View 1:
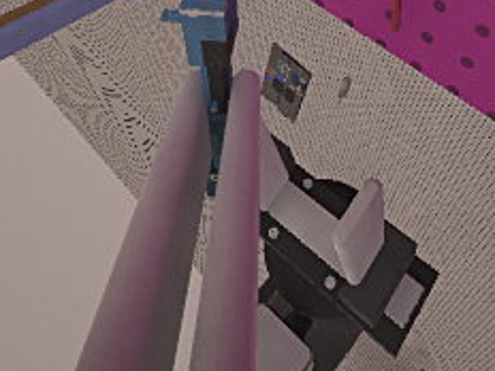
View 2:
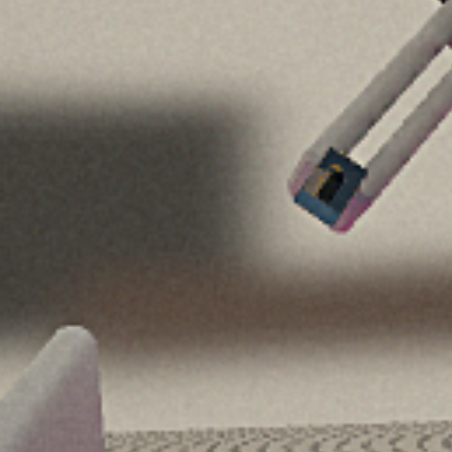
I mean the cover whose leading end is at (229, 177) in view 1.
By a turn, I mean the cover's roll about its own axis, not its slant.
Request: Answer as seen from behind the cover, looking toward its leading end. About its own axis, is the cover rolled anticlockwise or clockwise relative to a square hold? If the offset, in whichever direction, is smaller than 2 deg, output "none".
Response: Clockwise
